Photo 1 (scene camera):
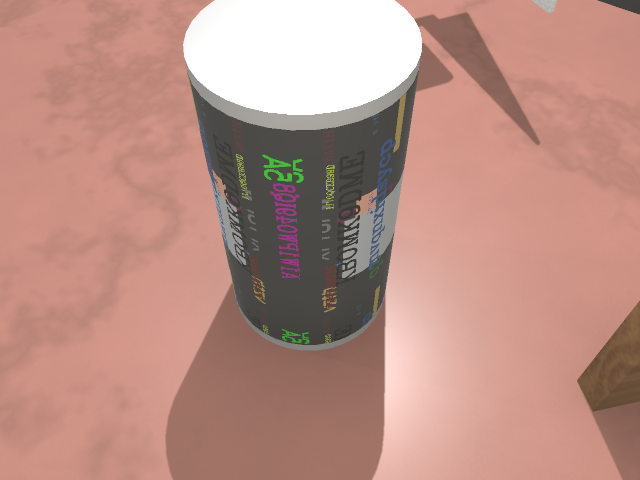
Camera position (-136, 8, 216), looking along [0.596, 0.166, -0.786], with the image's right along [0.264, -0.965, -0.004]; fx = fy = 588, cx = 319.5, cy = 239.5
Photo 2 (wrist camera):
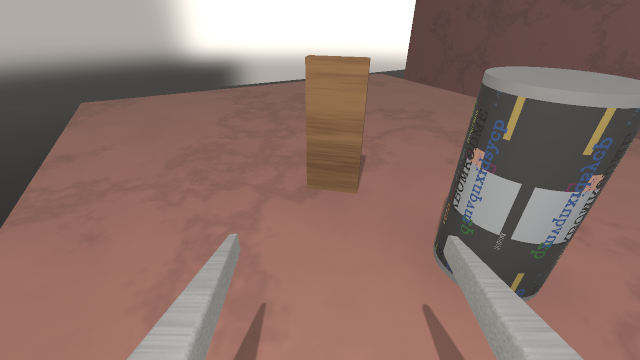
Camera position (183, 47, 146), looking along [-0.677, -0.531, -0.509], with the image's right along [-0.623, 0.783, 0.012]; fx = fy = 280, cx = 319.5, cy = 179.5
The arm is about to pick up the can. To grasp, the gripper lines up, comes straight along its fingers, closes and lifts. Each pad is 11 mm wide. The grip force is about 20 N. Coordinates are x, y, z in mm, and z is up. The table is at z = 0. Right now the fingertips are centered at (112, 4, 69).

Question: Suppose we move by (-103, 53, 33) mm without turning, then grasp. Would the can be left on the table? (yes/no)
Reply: no

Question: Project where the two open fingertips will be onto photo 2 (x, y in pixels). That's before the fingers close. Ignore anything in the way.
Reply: (471, 124) and (639, 126)

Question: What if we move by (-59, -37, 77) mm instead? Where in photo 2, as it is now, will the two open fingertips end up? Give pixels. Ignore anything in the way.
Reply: (270, 14) and (445, 17)

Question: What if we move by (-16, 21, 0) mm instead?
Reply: (306, 243) and (513, 245)

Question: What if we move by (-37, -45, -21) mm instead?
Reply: (247, 202) and (381, 203)

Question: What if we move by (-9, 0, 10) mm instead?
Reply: (253, 212) and (458, 214)

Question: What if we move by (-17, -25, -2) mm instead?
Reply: (236, 204) and (403, 205)

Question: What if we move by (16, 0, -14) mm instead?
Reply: (210, 291) and (423, 293)

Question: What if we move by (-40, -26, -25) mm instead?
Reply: (272, 217) and (411, 218)
